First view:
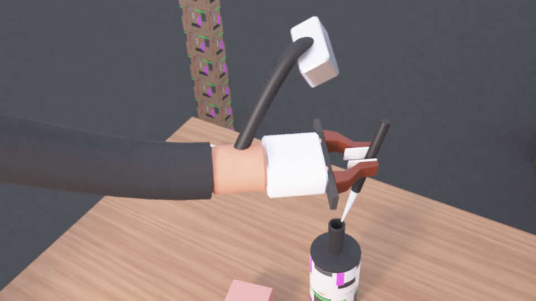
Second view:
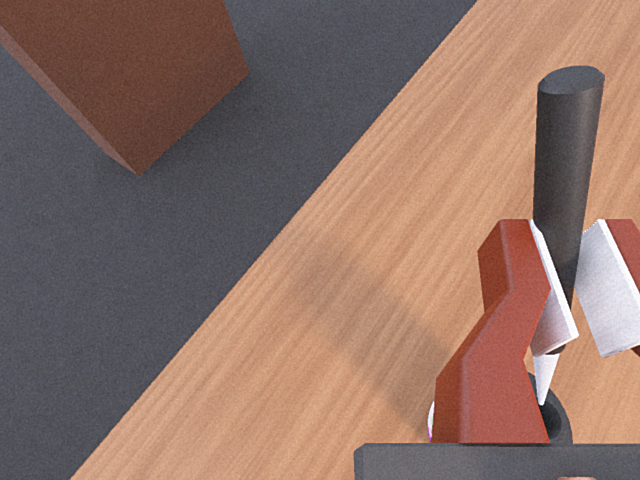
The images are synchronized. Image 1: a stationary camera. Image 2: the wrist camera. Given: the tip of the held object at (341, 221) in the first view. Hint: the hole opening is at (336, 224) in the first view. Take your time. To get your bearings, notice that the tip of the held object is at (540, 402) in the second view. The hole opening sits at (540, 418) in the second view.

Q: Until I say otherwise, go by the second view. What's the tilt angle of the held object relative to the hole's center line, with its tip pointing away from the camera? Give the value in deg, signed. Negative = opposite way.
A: +7
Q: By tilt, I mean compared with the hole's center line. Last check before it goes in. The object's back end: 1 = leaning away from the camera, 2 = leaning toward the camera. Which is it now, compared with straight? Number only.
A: 2
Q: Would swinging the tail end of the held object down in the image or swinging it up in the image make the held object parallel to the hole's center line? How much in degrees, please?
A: down, 22°
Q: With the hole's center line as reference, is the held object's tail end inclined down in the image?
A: no
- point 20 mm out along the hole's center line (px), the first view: (337, 210)
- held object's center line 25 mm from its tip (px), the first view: (350, 201)
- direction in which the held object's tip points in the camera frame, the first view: [-0.28, 0.85, 0.45]
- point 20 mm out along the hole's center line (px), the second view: (563, 414)
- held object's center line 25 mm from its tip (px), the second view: (544, 365)
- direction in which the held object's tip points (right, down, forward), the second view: [0.31, 0.73, 0.61]
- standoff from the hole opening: 4 mm
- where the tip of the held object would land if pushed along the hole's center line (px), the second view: (537, 403)
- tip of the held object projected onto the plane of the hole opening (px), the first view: (341, 223)
